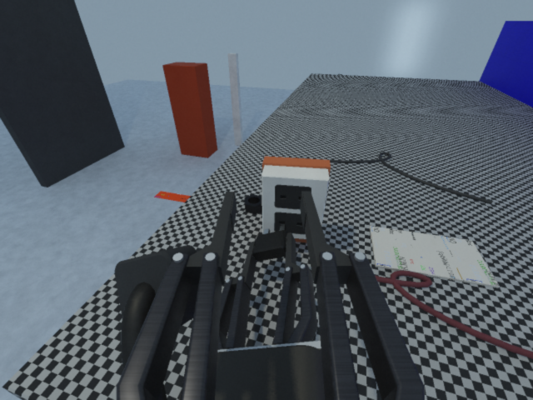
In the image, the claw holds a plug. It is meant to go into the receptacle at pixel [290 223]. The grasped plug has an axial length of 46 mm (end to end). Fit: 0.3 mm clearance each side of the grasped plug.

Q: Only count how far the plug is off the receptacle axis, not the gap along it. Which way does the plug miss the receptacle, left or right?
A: left

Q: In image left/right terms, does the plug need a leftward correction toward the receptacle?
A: No

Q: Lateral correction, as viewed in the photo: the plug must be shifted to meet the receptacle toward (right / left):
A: Right

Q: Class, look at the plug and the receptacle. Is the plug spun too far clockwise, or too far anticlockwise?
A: anticlockwise

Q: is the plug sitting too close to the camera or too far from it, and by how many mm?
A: too far from the camera, 4 mm
